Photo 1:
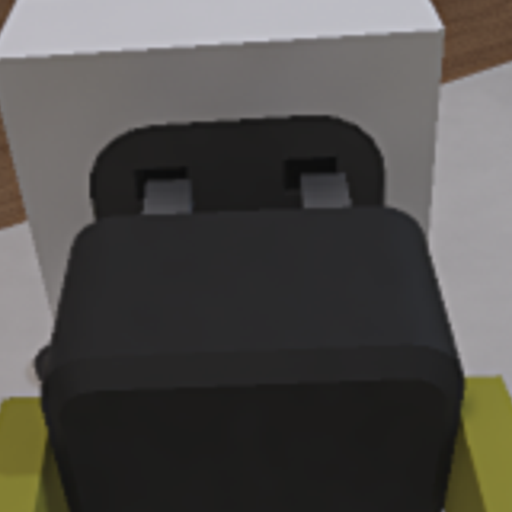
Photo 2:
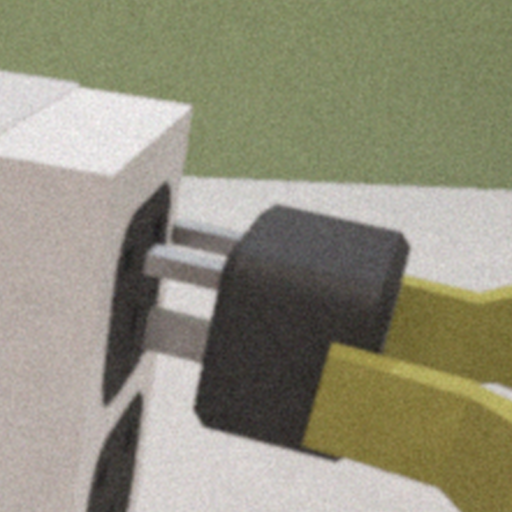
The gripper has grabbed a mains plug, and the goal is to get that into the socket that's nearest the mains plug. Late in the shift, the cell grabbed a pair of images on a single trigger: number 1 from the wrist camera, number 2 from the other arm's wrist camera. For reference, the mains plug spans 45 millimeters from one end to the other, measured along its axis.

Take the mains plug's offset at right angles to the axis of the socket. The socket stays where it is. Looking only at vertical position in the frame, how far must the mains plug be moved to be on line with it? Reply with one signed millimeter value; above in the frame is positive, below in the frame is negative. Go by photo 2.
-0.9 mm
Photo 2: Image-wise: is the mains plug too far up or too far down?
Too far up
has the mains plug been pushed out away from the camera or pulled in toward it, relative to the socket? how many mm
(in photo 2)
pushed out away from the camera, 0.8 mm
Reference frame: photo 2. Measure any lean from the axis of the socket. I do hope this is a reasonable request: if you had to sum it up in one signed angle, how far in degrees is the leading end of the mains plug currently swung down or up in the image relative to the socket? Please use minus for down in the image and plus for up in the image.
+2.6°
